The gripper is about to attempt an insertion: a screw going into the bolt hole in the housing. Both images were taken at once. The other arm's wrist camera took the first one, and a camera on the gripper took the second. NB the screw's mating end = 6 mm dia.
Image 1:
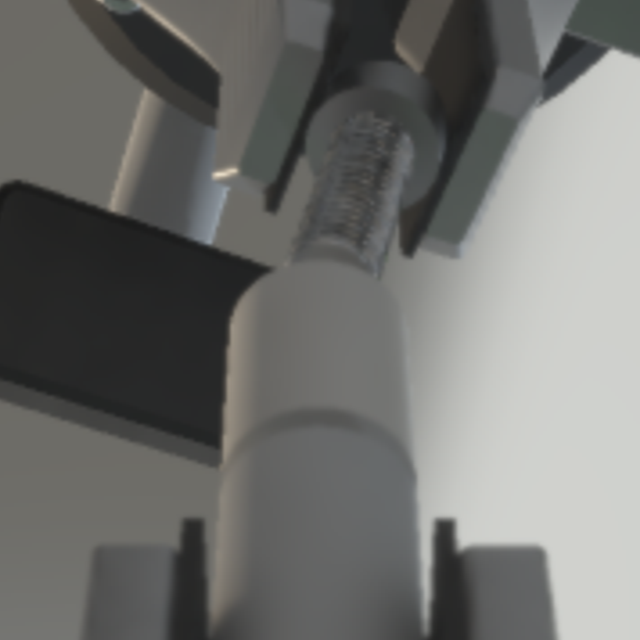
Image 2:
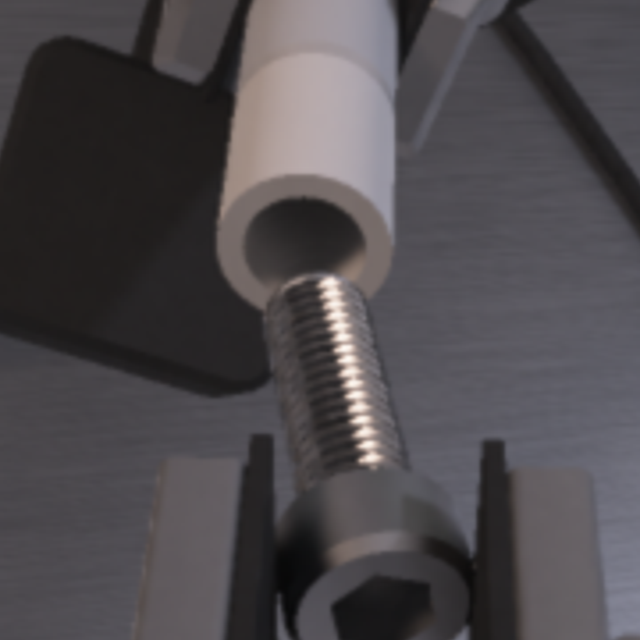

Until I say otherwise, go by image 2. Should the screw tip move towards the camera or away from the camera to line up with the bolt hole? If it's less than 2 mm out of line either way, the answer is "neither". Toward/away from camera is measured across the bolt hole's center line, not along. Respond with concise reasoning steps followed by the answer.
Tip at [315, 313], bolt hole at [304, 249]
Gap along the axis ≈ 7.3 mm
Pushed straight in, it lands at [320, 238]
Its miss has a component of 12.3 px towards the camera
Scale that way ≈ 14.4 px/mm
Offset = 12.3 / 14.4 = 0.9 mm
So: neither
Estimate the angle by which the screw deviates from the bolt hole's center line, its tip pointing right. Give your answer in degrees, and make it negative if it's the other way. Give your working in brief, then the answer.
Tip at [315, 313]
20 mm back along its center line: [373, 566]
If it were straight, that would be at [298, 566]
The difference has a component of 74.8 px right
At about 21.13 px/mm, that's 74.8 / 21.13 = 3.5 mm
Its tail end leans asin(3.5 / 20) = 10° that way, so its tip points left
So: -10
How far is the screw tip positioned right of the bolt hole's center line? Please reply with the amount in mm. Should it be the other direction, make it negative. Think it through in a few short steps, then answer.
Tip at [315, 313], bolt hole at [304, 249]
Gap along the axis ≈ 7.3 mm
Pushed straight in, it lands at [320, 238]
Its miss has a component of 15.1 px right
Scale that way ≈ 17.26 px/mm
Offset = 15.1 / 17.26 = 0.9 mm
So: 0.9
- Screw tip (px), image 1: [328, 283]
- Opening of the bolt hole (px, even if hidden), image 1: [318, 337]
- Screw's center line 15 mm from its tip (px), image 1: [365, 172]
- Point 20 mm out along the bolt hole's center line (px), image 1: [318, 163]
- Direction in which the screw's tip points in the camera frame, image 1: [-0.17, 0.63, -0.76]
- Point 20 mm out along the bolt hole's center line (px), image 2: [286, 476]
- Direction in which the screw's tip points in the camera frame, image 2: [-0.18, -0.69, 0.70]
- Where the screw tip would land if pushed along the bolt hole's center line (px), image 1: [329, 352]
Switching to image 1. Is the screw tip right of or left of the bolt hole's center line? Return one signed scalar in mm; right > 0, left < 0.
0.6
